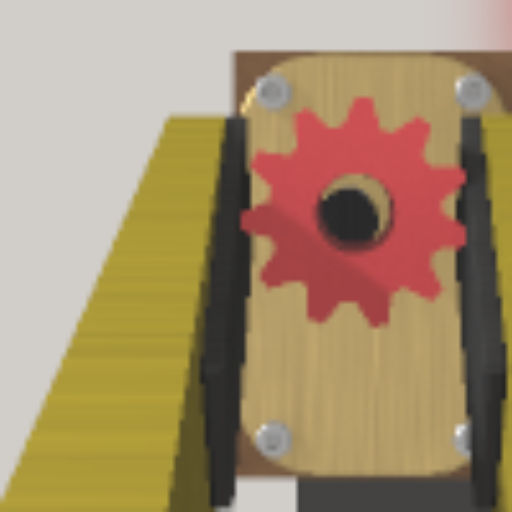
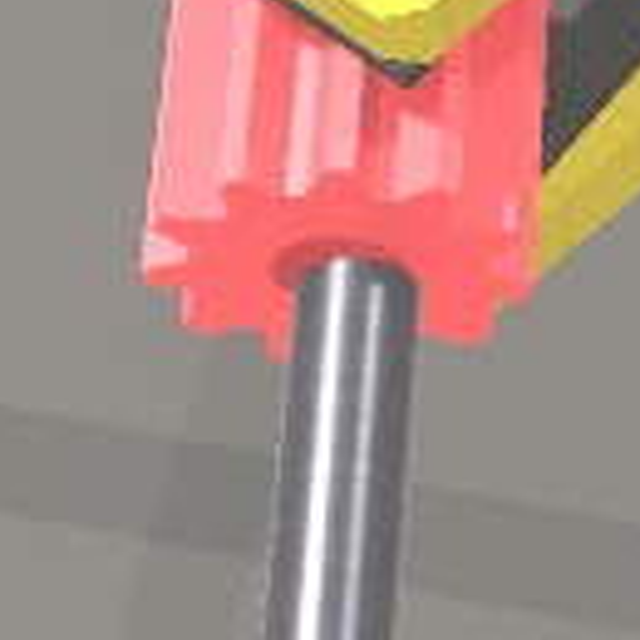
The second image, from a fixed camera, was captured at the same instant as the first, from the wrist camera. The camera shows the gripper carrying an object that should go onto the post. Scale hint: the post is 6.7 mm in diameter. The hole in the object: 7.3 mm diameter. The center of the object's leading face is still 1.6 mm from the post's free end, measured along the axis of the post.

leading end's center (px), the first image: (355, 208)
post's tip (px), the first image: (346, 220)
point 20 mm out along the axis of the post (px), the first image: (345, 226)
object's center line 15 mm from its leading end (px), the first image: (355, 211)
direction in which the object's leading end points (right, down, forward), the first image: [0.00, -0.04, 1.00]
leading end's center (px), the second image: (337, 271)
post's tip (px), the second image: (358, 290)
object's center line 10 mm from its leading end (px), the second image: (352, 106)
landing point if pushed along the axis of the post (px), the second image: (335, 298)
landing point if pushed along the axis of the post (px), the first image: (355, 208)
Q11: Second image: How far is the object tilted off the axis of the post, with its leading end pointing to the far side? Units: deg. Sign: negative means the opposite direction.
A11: 0
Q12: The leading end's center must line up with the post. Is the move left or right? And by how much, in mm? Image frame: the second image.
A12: 1 mm right
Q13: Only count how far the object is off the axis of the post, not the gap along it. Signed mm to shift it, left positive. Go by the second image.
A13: -1 mm
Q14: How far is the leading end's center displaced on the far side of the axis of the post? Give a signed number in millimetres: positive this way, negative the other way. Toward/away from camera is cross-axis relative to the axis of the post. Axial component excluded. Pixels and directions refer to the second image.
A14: 1
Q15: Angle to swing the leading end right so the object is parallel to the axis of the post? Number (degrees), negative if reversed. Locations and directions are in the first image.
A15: 0
